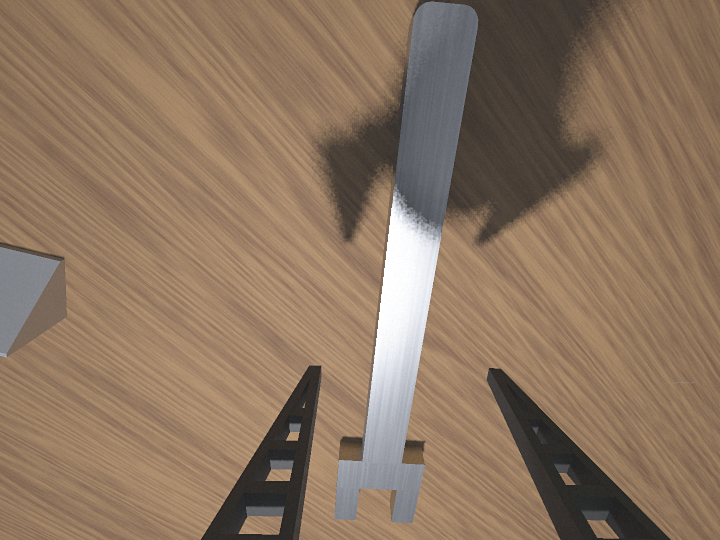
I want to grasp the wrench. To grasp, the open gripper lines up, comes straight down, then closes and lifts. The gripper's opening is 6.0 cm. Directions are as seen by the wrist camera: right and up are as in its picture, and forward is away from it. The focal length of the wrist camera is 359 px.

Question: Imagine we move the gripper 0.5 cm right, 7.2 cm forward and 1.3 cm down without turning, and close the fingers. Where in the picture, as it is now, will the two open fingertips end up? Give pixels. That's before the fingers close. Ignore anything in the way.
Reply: (344, 358) and (451, 360)

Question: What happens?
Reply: It's held firmly, and lifts cleanly.

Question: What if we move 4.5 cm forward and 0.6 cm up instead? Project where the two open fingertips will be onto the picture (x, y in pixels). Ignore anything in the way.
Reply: (331, 333) and (454, 335)

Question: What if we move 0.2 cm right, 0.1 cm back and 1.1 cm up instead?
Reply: (327, 340) and (494, 343)

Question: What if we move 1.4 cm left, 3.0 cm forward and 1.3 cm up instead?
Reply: (297, 322) and (432, 324)
